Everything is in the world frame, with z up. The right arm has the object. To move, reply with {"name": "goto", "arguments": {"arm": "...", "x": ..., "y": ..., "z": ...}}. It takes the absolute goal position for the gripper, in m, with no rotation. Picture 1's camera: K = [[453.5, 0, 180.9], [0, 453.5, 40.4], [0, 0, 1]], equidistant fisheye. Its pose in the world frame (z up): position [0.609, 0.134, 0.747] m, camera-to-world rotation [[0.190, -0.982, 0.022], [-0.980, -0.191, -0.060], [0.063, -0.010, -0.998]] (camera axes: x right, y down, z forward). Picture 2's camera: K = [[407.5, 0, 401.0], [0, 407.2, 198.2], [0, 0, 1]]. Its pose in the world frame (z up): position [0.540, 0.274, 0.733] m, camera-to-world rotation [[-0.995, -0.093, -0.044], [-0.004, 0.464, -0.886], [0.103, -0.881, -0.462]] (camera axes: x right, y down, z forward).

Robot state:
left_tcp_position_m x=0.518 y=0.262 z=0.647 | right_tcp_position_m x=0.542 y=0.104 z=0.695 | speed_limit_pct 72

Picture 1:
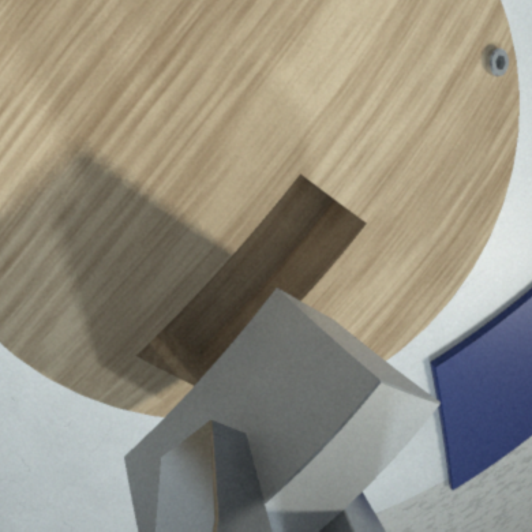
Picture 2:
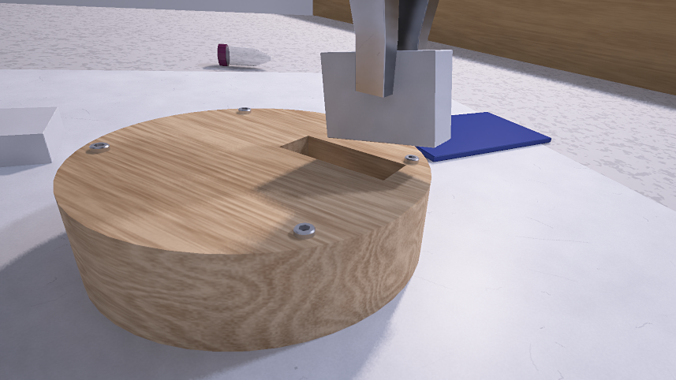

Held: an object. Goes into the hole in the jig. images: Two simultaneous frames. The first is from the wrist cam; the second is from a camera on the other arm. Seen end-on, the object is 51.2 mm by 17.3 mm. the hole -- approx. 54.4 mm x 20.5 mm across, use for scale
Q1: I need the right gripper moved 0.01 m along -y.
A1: {"name": "goto", "arguments": {"arm": "right", "x": 0.542, "y": 0.094, "z": 0.695}}
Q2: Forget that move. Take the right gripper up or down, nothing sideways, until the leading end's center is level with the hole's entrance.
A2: {"name": "goto", "arguments": {"arm": "right", "x": 0.542, "y": 0.104, "z": 0.684}}
